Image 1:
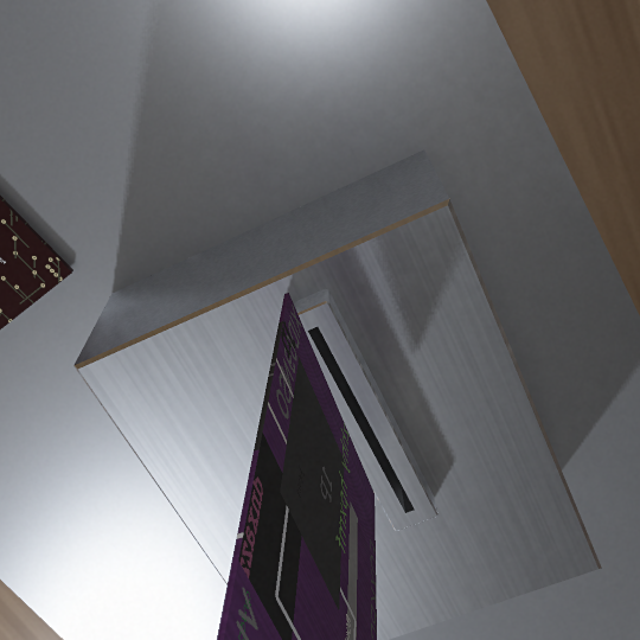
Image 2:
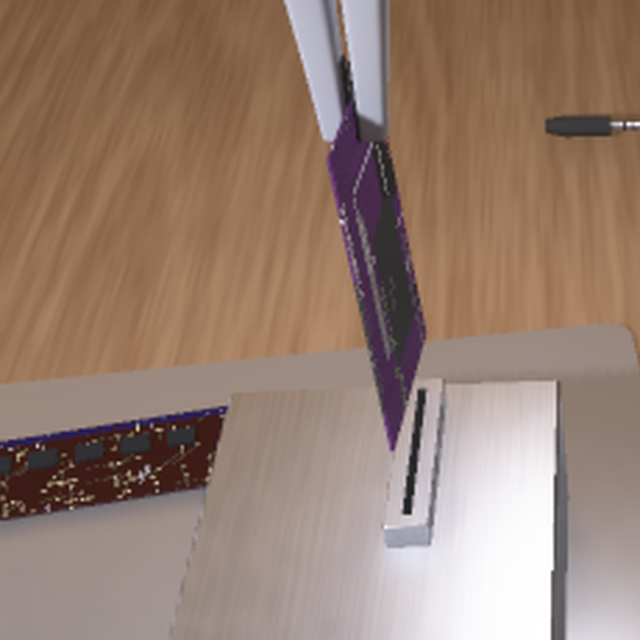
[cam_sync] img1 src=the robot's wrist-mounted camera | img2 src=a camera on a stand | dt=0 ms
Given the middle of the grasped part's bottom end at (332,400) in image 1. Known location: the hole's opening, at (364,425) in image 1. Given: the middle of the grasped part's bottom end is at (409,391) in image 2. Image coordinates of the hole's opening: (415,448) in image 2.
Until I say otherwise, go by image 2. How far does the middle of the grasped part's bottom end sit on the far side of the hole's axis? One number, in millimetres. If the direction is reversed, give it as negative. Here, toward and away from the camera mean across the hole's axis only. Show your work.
Image 2: leading end at (409,391), hole at (415,448)
Image 1: leading end at (332,400), hole at (364,425)
Let g be the gap along the axis, d the offset away from image 2's camera, and s the offset to the right in image 2
s ≈ 0.4 mm
In image 2 it looks 15.4 mm out along the axis: 0.8 g + 0.59 d = 15.4
In image 1 it looks -6.1 mm out along the axis: 0.56 g - 0.74 d - 0.37 s = -6.1
Solving: g = 8.5 mm, d = 14.5 mm
Answer: 14.5
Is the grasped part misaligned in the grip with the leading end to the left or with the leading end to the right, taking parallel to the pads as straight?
Right
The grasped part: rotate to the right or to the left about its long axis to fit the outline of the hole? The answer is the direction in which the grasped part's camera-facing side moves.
Right
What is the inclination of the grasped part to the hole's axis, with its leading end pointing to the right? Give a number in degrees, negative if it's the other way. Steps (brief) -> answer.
Leading end at (409,391)
50 mm back along its center line: (376,231)
If it were straight, that would be at (389,229)
The difference has a component of 13.6 px to the left
At about 3.98 px/mm, that's 13.6 / 3.98 = 3.4 mm
Its rear end leans asin(3.4 / 50) = 4° that way, so its leading end points to the right
Answer: 4
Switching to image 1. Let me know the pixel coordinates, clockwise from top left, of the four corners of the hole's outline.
(307,330), (317,326), (414,509), (405,513)
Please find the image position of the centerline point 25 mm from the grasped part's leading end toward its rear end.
(328,474)
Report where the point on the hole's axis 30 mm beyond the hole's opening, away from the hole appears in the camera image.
(373,510)
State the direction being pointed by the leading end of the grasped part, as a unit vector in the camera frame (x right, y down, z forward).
[0.06, -0.48, 0.88]
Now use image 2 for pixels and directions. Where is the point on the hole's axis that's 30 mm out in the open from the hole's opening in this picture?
(403,354)
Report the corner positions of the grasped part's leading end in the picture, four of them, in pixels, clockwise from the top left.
(422,337), (425,337), (395,449), (391,449)
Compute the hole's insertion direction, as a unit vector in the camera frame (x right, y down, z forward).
[0.05, 0.82, 0.58]
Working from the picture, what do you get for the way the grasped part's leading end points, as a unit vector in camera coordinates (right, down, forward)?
[0.12, 0.81, 0.57]
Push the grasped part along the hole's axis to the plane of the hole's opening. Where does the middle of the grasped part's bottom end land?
(412,417)
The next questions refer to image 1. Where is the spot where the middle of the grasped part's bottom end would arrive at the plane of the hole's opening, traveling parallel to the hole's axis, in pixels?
(331,379)
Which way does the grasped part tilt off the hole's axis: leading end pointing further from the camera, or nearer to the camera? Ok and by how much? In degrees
1° nearer
